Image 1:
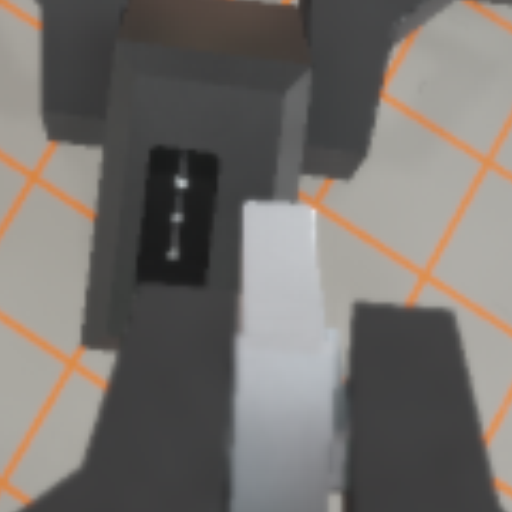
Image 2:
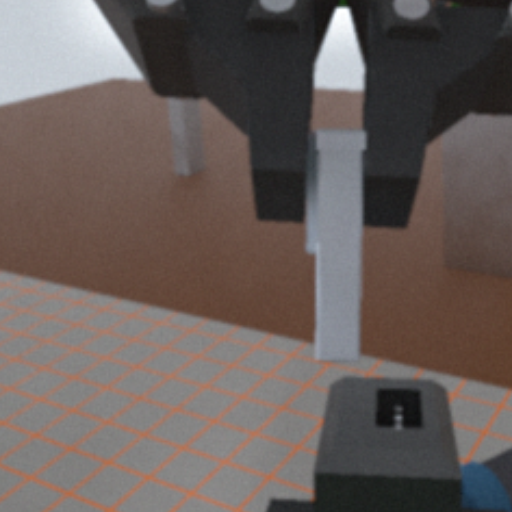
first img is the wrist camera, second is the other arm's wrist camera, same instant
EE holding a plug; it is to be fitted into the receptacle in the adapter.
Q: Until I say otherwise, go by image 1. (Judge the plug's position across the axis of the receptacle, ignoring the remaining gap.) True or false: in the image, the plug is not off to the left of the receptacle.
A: True
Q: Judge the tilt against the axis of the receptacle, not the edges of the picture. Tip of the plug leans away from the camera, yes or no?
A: No
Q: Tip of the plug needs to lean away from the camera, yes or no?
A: Yes
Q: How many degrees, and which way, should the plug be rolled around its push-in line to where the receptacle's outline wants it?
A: 4° clockwise.
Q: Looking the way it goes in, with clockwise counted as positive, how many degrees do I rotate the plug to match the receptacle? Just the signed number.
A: +4
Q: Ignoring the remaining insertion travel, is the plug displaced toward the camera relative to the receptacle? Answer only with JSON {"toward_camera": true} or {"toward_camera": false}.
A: {"toward_camera": false}
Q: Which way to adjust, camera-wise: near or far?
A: Near.
